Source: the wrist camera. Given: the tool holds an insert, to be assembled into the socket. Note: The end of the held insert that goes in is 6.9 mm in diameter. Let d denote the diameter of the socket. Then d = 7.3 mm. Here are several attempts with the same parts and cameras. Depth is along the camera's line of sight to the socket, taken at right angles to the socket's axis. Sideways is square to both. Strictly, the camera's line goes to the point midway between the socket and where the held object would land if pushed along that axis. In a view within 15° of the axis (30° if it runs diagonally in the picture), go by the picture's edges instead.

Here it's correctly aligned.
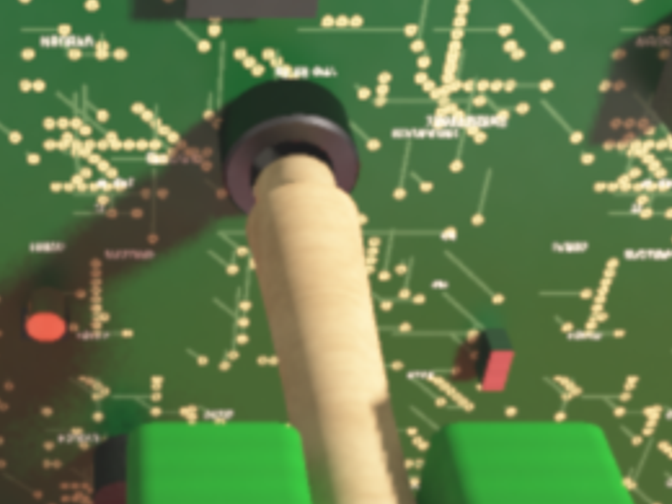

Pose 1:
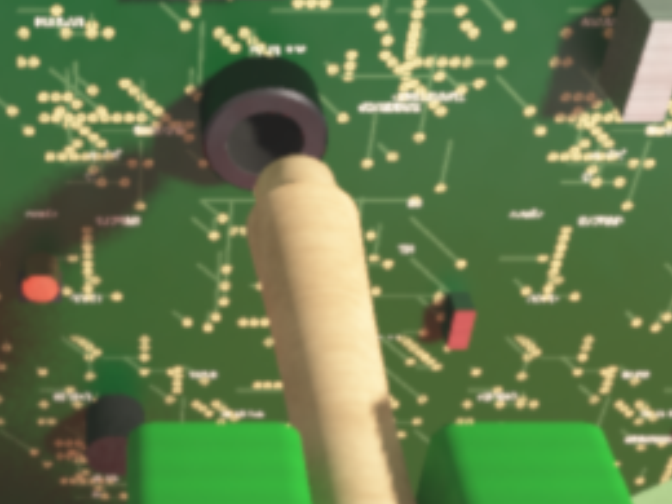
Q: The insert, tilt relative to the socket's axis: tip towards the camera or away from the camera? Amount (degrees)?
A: 0.0°

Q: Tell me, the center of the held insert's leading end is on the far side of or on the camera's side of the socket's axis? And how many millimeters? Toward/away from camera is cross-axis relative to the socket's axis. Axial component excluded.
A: camera's side, 3 mm

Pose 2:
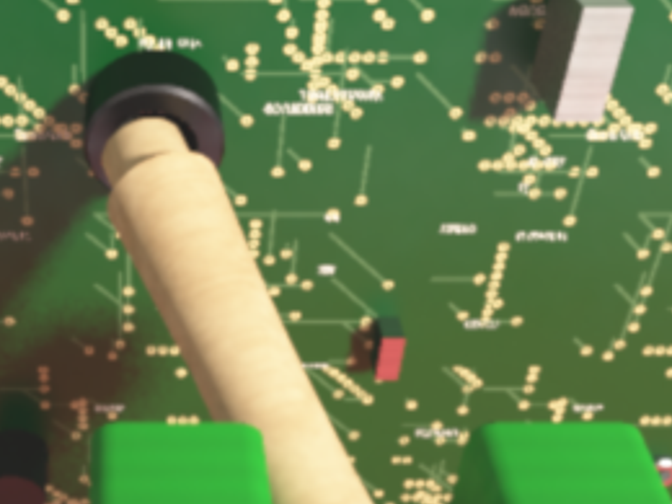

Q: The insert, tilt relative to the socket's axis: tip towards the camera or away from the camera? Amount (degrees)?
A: towards, 12.7°

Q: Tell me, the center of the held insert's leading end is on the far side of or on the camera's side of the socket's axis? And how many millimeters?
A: camera's side, 2 mm

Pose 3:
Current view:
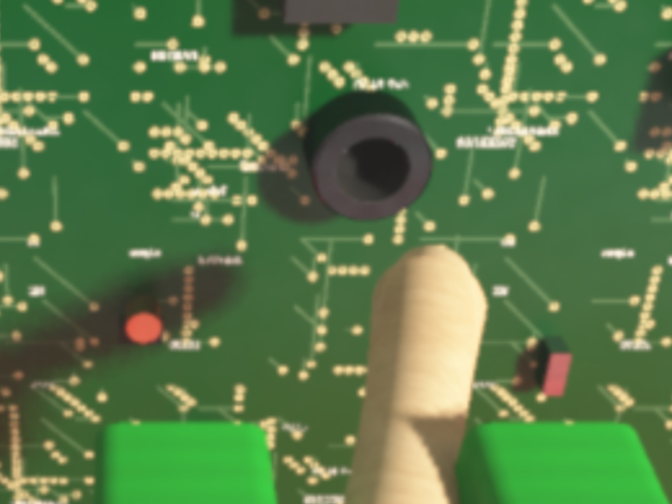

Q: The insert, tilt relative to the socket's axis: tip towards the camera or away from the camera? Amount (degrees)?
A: away, 14.4°

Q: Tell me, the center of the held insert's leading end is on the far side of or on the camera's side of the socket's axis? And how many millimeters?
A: far side, 4 mm

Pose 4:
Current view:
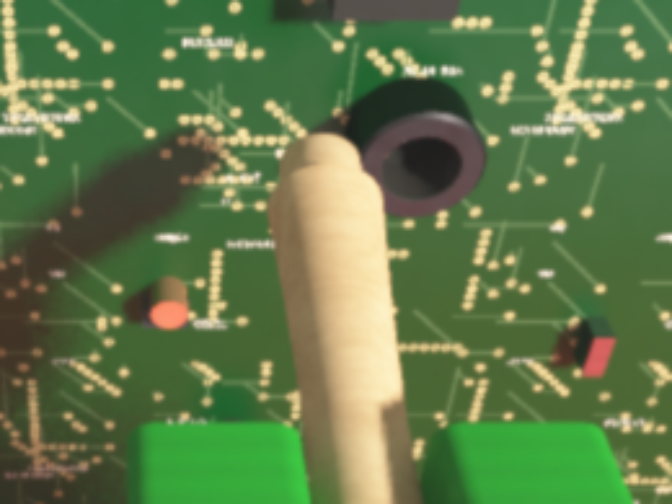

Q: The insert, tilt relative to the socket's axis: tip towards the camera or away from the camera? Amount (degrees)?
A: towards, 3.2°

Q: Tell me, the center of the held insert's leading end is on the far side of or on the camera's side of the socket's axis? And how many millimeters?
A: camera's side, 9 mm

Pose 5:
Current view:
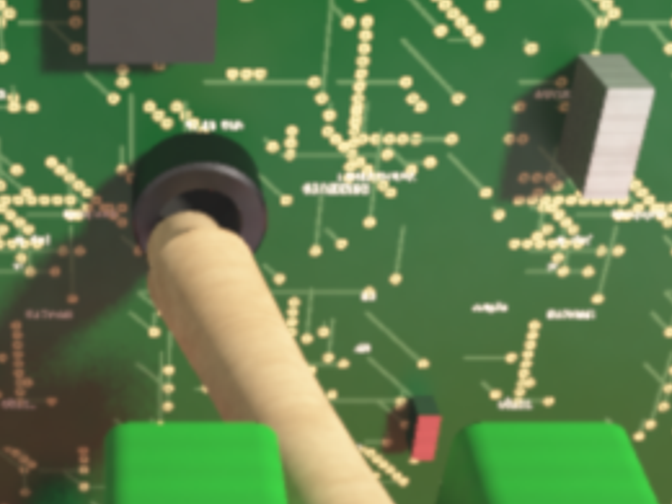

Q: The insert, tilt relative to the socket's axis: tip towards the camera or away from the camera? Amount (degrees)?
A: away, 1.4°

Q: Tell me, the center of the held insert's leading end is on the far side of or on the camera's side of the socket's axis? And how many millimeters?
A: far side, 1 mm

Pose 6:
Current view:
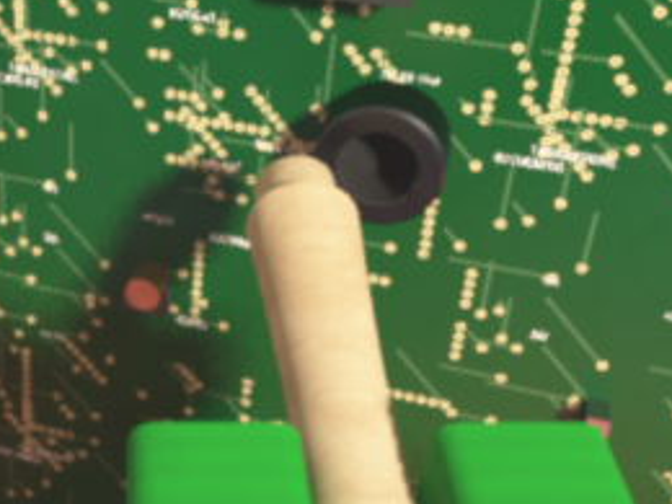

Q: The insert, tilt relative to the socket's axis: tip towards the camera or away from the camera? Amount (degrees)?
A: towards, 4.7°

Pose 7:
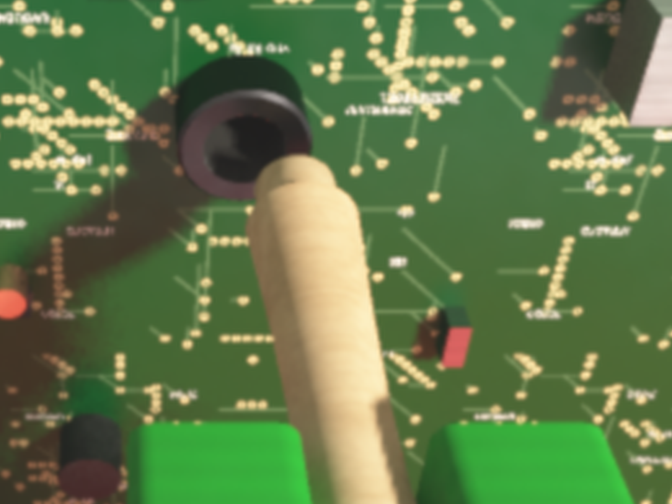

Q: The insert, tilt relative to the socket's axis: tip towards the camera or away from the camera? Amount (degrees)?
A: 0.0°

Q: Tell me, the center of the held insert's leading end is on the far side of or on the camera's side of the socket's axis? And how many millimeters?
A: far side, 2 mm
